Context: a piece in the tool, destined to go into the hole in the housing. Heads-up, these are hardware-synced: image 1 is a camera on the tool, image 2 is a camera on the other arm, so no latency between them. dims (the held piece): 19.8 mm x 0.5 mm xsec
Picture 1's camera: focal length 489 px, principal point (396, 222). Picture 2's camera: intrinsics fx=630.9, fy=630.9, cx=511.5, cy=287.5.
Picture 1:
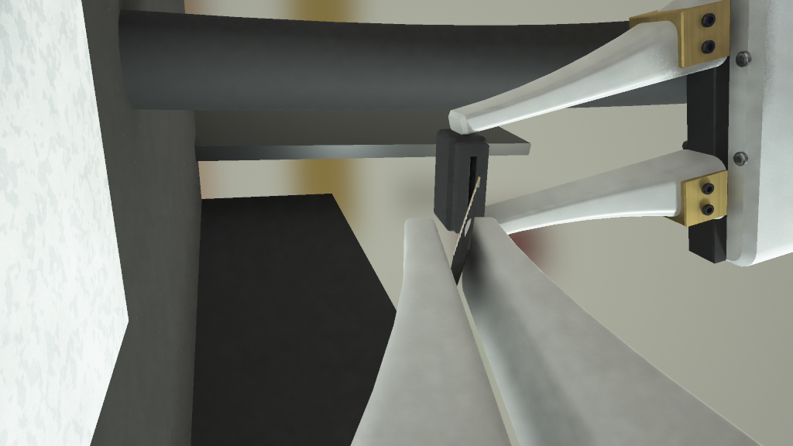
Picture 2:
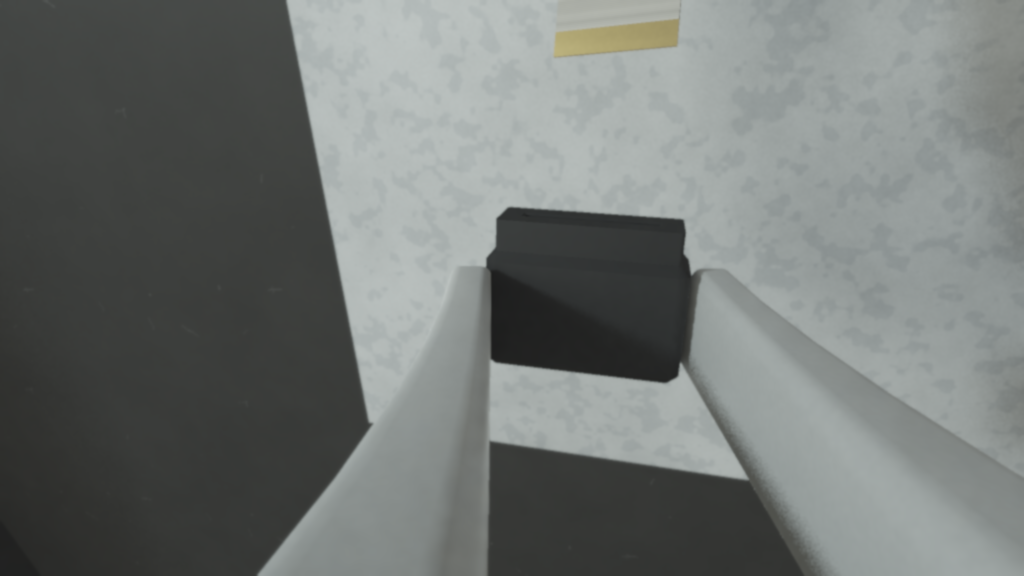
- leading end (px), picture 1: (467, 211)
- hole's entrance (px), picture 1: (471, 190)
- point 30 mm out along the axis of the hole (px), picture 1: (507, 220)
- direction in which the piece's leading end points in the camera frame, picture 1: [0.19, -0.33, 0.92]
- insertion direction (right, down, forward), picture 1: [-0.16, -0.32, 0.93]
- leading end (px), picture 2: (612, 51)
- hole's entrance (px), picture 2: (591, 219)
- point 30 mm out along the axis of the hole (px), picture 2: (605, 10)
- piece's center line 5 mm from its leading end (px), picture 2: (615, 20)
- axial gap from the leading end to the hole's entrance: 2.47 cm
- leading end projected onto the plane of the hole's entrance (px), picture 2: (601, 207)
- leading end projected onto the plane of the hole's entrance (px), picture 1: (443, 188)

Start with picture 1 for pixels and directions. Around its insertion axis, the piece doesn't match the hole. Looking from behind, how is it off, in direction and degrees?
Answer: Clockwise by 14°

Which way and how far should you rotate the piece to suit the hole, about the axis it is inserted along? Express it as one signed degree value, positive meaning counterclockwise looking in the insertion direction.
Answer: +14°

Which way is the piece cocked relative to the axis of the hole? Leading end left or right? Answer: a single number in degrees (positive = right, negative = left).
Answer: 21

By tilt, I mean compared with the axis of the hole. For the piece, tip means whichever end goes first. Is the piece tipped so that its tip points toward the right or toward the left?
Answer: Its tip points toward the right.

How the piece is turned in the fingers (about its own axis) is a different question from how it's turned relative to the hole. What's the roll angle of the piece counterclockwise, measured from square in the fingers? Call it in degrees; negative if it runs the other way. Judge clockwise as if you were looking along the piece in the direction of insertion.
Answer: -14

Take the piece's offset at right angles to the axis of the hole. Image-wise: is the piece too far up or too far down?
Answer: Too far up

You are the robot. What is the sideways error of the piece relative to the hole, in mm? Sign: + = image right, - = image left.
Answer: -9.1 mm

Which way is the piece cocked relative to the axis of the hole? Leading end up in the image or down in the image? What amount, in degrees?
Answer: 1 degree up
